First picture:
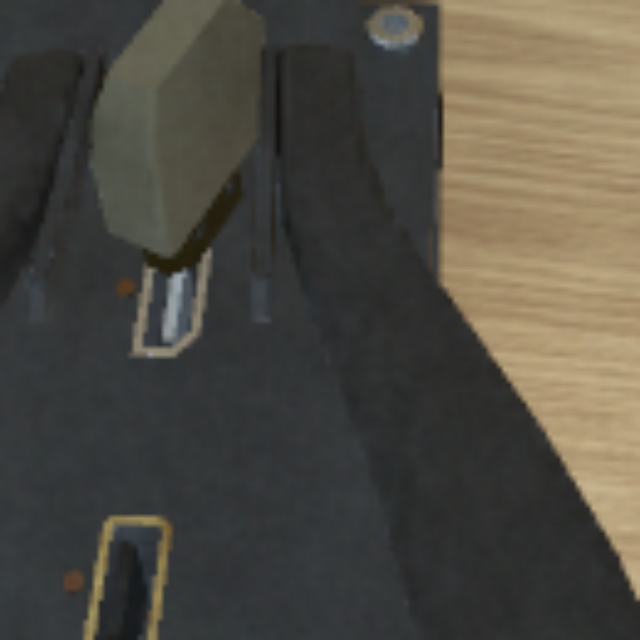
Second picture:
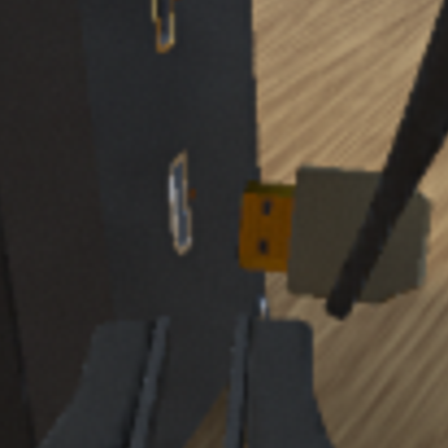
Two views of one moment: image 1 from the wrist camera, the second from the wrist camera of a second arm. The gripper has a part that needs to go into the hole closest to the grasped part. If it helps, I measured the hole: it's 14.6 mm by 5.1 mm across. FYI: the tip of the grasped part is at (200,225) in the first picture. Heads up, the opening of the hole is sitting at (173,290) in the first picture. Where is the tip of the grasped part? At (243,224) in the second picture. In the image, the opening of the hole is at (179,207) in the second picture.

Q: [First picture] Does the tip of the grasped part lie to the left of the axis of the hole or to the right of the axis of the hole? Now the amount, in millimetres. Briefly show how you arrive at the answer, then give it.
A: Leading end at (200,225), hole at (173,290)
Gap along the axis ≈ 12.9 mm
Pushed straight in, it lands at (212,293)
Its miss has a component of 37.5 px to the right
Scale that way ≈ 9.16 px/mm
Offset = 37.5 / 9.16 = 4.1 mm
=> right, 4.1 mm
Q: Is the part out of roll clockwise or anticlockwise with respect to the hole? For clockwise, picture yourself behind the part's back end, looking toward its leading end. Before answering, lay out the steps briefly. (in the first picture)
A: Across its leading end, its midline runs from (182,217) to (219,233)
Matched to the hole, that would run from (179,224) to (222,226)
So it's rolled about 24° clockwise
=> clockwise
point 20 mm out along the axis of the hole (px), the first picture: (151,181)
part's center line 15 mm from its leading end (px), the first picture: (185,135)
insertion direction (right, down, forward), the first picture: [0.05, 0.64, 0.77]
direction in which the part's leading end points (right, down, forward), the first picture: [0.05, 0.64, 0.77]
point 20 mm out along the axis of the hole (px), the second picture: (294,218)
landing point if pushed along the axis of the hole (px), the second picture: (169,216)
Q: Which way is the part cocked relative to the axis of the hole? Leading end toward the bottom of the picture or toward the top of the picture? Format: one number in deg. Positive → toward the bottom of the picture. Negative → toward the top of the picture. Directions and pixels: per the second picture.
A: 0
